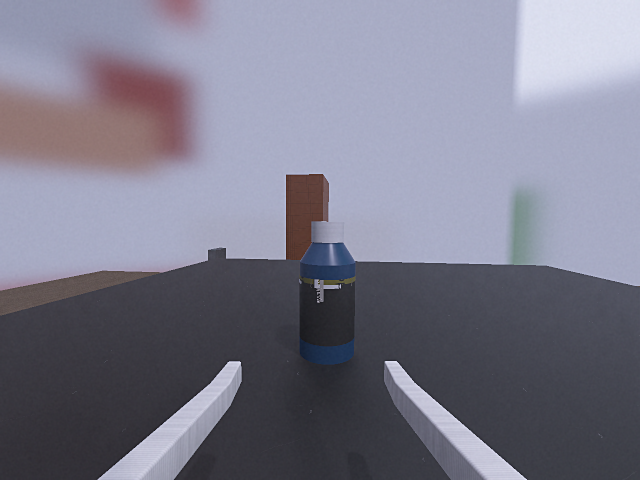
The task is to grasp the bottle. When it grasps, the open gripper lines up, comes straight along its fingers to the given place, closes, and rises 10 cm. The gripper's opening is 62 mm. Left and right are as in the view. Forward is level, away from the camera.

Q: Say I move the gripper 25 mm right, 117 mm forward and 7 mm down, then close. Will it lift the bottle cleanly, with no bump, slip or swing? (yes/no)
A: no

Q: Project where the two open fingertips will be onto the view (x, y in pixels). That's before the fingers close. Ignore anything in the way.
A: (309, 308) and (383, 308)

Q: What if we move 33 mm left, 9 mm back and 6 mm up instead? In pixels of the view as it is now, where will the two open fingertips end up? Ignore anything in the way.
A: (150, 369) and (306, 369)

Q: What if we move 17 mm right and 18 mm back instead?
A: (275, 398) and (441, 397)

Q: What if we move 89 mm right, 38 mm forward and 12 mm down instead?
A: (417, 358) and (525, 358)

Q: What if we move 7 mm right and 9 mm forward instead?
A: (261, 362) and (394, 362)

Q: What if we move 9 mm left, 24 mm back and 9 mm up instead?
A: (197, 381) and (375, 380)

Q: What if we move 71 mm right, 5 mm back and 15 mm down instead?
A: (409, 414) and (555, 413)

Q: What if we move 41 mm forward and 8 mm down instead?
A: (260, 348) and (368, 348)
